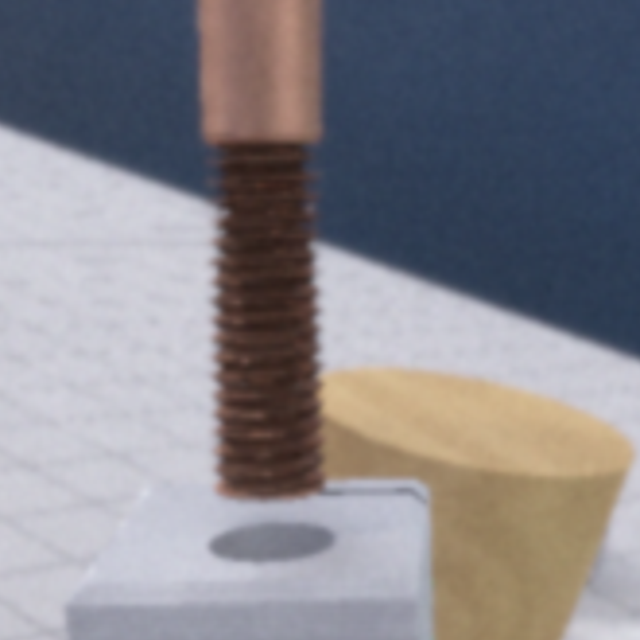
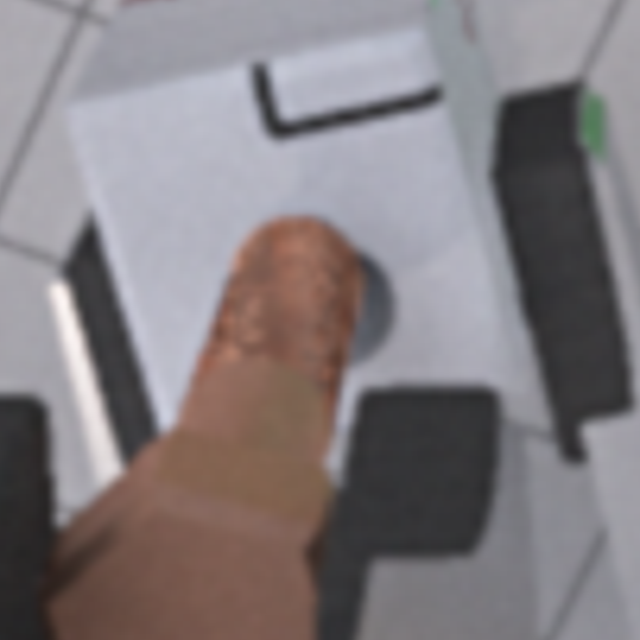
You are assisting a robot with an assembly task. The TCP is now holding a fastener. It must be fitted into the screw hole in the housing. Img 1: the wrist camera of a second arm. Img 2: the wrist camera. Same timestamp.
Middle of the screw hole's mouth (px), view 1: [272, 541]
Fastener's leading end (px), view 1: [269, 490]
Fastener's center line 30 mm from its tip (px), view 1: [260, 44]
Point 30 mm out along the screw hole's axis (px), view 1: [244, 87]
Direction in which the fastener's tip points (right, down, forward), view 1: [-0.01, 0.98, 0.19]
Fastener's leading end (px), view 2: [298, 275]
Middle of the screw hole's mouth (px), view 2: [324, 307]
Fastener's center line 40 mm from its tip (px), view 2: [216, 567]
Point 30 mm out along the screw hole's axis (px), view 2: [268, 553]
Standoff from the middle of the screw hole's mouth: 2.6 mm
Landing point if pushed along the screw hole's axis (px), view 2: [302, 257]
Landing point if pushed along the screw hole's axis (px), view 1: [272, 526]
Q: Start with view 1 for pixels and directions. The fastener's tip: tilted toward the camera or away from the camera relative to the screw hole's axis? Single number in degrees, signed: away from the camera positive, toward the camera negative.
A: -4
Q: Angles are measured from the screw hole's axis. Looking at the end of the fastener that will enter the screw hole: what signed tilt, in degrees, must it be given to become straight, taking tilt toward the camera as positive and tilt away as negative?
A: -4°
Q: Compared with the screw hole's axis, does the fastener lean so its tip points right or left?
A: Left
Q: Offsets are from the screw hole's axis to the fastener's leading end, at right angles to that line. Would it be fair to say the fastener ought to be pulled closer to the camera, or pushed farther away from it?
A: pulled
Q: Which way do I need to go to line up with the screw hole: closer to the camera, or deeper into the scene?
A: Closer to the camera.
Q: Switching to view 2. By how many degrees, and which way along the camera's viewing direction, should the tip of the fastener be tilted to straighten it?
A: 4° toward the camera
